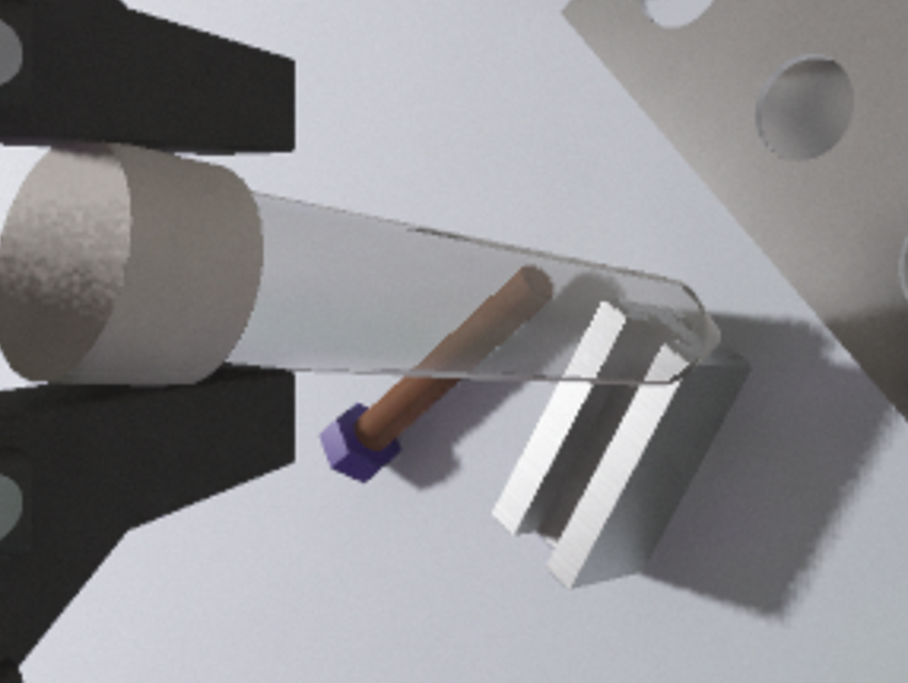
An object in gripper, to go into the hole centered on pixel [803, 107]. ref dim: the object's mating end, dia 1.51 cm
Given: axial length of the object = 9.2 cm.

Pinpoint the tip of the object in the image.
(710,337)
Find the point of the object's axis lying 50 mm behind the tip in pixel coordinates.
(471,307)
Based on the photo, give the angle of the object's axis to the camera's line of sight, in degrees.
31°
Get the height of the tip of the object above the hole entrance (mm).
5.2 mm
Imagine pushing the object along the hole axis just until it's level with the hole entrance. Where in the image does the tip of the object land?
(727,339)
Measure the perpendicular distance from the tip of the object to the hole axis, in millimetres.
37.8 mm
